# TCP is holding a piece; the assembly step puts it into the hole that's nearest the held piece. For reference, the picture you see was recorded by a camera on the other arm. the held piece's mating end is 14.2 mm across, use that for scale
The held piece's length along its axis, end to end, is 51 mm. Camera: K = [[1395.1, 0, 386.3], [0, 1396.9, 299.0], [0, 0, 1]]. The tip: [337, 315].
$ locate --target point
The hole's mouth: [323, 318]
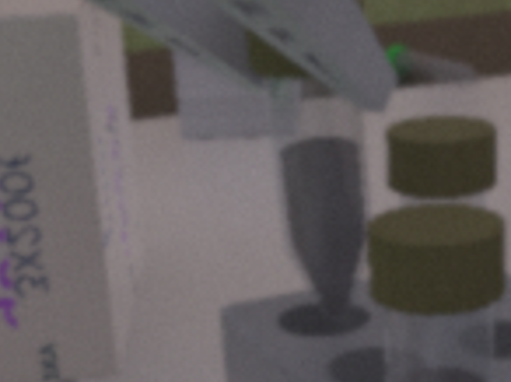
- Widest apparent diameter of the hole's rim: 94 px
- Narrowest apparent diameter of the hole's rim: 35 px
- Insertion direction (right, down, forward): [0.04, 0.93, 0.36]
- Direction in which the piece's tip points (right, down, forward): [0.09, 0.91, 0.41]
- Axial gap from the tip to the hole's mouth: 0.3 mm
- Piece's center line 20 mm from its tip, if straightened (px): [330, 196]
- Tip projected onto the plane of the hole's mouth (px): [337, 316]
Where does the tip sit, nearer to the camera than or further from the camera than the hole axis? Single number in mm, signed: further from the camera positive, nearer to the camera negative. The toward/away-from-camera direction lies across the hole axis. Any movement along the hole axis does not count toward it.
+0.5
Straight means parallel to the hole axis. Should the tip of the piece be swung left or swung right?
It should be swung left.
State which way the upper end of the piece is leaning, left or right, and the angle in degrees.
Left, 3 degrees
